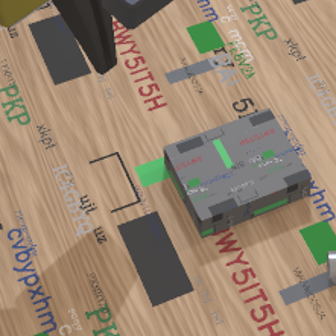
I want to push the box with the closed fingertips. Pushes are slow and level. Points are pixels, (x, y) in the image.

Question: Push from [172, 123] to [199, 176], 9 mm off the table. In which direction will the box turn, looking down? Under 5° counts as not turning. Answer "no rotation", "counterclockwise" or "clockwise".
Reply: counterclockwise
